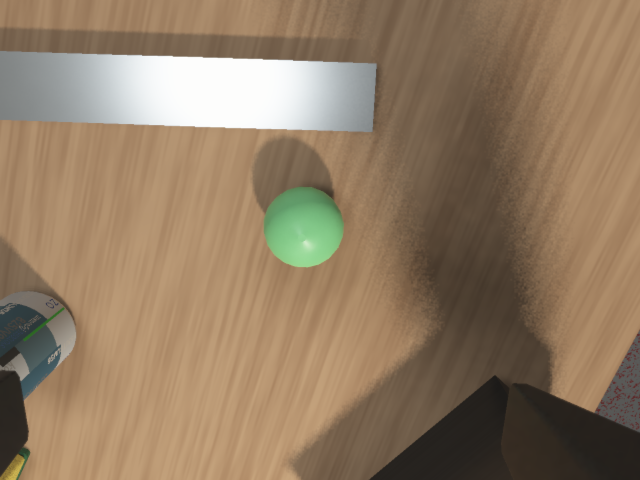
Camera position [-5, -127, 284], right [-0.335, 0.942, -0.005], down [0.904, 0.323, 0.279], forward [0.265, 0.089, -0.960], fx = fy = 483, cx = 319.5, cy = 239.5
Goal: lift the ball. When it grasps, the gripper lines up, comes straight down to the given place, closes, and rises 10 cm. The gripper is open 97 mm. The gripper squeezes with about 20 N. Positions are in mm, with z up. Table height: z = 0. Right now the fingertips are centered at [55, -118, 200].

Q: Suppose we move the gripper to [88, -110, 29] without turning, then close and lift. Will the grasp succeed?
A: No.

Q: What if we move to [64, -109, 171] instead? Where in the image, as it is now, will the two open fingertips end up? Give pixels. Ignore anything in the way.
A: [115, 375] and [480, 384]

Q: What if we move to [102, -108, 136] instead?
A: [136, 409] and [407, 415]
